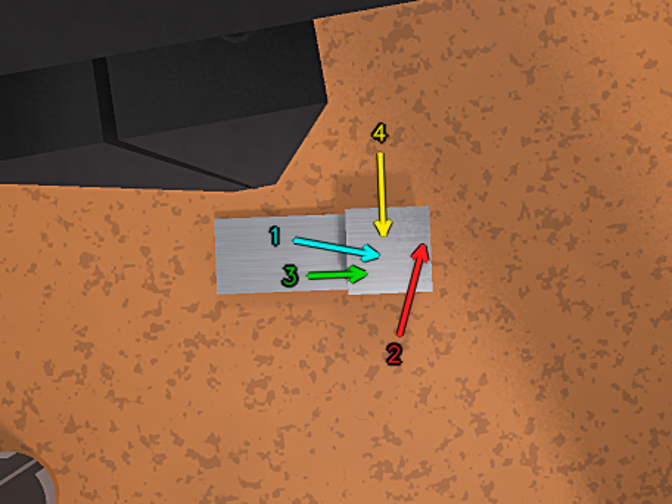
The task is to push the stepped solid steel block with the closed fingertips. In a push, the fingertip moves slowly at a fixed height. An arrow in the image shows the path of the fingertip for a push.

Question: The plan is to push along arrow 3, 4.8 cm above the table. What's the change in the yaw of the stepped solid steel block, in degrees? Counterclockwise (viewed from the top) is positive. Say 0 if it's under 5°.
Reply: 7
